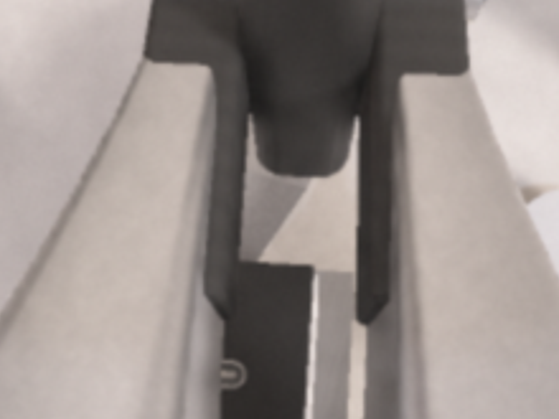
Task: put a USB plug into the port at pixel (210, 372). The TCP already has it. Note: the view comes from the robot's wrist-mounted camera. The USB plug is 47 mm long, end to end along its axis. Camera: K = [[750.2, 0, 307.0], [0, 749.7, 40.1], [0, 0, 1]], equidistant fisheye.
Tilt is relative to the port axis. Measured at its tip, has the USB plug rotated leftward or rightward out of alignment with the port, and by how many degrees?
Leftward, 2°
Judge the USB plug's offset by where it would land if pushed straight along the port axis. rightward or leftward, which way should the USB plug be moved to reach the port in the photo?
leftward
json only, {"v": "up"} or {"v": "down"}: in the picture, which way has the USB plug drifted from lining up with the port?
{"v": "up"}
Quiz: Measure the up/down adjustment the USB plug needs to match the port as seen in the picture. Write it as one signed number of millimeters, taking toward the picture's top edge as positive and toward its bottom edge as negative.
-24.5 mm
